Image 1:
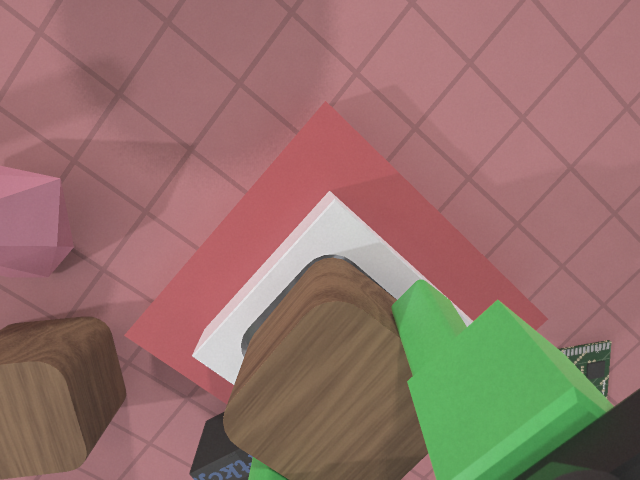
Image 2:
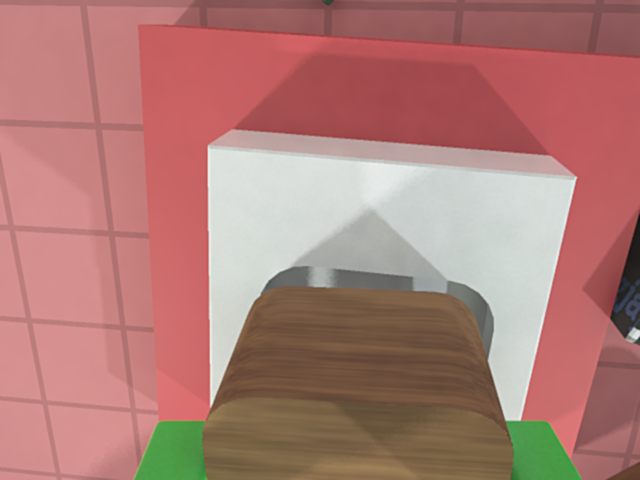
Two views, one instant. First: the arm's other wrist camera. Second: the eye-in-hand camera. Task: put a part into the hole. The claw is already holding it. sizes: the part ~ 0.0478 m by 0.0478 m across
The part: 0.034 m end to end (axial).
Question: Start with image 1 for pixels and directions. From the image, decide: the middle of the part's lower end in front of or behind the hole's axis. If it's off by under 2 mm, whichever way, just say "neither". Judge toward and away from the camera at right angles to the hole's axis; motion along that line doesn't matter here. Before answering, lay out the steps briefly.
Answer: Image 1: leading end at (338, 343), hole at (333, 341)
Image 2: leading end at (358, 384), hole at (367, 375)
Let g be the gap along the axis, d the offset away from image 1's camera, and s the offset to the right in image 1
s ≈ 1.4 mm
In image 1 it looks 0.8 mm out along the axis: 0.51 g + 0.86 d - 0.01 s = 0.8
In image 2 it looks 1.9 mm out along the axis: 0.56 g - 0.65 d - 0.52 s = 1.9
Solving: g = 3.4 mm, d = -1.1 mm
So: neither
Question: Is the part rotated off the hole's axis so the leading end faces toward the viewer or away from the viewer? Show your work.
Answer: If it were straight, the part would be seen about 31° from end-on
It's seen about 29° from end-on
Its back end leans 31 - 29 = 2° toward the viewer, so its leading end points away from the viewer
So: Away
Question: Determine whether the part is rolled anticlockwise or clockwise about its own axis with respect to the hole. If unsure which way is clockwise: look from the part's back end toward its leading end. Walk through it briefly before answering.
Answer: Across its leading end, its midline runs from (280, 301) to (391, 382)
Matched to the hole, that would run from (283, 298) to (389, 385)
So it's rolled about 3° anticlockwise
So: Anticlockwise
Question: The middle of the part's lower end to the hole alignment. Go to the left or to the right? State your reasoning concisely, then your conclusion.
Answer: Leading end at (338, 343), hole at (333, 341)
Gap along the axis ≈ 3.5 mm
Pushed straight in, it lands at (336, 338)
Its miss has a component of 4.1 px to the right
Scale that way ≈ 2.93 px/mm
Offset = 4.1 / 2.93 = 1.4 mm
So: Left
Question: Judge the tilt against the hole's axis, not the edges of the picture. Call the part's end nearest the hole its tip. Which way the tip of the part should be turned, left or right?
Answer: It should be turned to the left.
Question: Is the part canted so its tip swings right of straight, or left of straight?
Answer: Right
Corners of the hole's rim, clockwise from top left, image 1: (328, 240), (435, 333), (337, 428), (227, 350)
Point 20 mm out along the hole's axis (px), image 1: (340, 377)
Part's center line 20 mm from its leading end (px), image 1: (341, 379)
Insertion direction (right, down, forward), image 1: [-0.07, -0.26, 0.96]
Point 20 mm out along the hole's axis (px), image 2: (363, 435)
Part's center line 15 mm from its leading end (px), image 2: (356, 433)
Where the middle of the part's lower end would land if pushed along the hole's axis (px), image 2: (359, 375)
